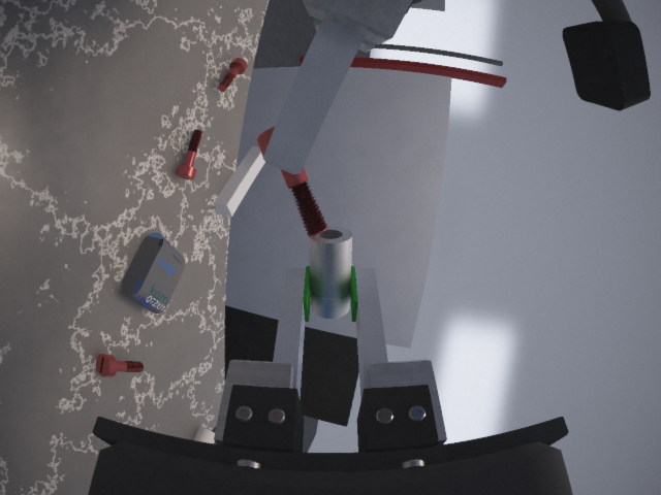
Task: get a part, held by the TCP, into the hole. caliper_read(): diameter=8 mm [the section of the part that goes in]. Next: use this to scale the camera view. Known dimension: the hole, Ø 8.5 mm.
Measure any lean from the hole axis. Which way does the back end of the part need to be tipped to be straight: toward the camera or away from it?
The back end needs to be tipped toward the camera.
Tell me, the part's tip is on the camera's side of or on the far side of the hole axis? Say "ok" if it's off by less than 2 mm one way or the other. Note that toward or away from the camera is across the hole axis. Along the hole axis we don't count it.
camera's side
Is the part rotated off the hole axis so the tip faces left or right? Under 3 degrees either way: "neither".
right
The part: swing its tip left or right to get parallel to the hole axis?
left
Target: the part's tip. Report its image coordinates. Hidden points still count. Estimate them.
(318, 232)
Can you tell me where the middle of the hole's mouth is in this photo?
(330, 234)
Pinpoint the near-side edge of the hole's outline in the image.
(330, 239)
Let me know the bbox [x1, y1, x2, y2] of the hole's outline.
[318, 229, 342, 238]
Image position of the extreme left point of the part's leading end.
(307, 236)
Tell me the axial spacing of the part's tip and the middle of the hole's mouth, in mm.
2
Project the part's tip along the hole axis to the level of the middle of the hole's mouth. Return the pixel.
(318, 237)
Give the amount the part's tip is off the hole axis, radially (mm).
5
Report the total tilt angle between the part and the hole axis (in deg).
24
